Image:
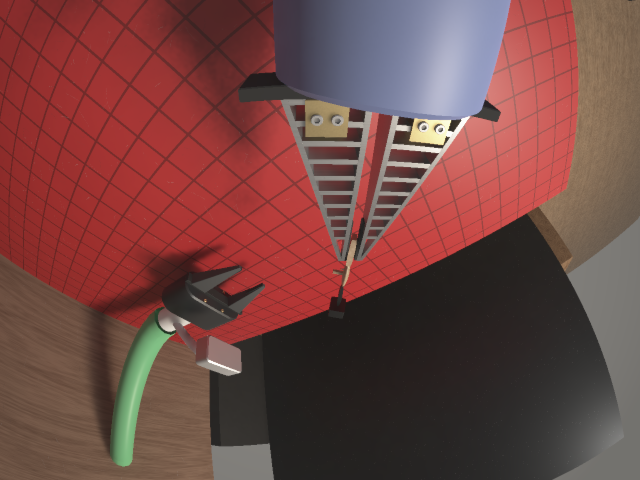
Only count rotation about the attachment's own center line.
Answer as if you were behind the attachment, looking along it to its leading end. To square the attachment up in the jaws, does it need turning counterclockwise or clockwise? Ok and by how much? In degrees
Counterclockwise, 11.6 degrees
